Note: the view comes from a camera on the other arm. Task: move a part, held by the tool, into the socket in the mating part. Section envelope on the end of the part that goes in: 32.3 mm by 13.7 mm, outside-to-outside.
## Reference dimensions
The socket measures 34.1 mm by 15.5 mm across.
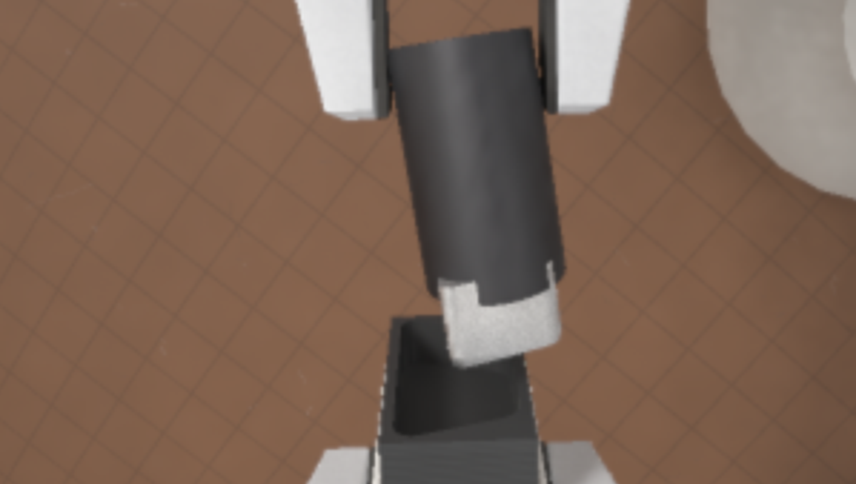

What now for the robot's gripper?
Tilt the part's tail end 8° to the right and 8° nearer to the camera, pivoting on its leading end. Shift the part 0.0064 m to the left and 0.0021 m nearer to the camera. Then slide it straight in.
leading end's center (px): (503, 324)
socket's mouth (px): (455, 370)
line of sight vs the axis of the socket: 64°
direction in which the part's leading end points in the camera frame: [0.16, 0.94, 0.29]
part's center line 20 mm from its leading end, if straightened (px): (501, 177)
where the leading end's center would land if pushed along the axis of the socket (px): (503, 362)
